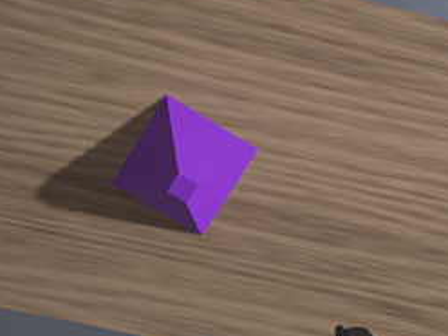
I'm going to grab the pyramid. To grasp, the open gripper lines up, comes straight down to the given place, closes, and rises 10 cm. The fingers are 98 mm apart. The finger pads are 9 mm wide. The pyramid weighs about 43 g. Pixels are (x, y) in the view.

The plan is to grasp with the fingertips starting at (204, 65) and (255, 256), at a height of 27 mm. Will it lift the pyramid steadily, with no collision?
No
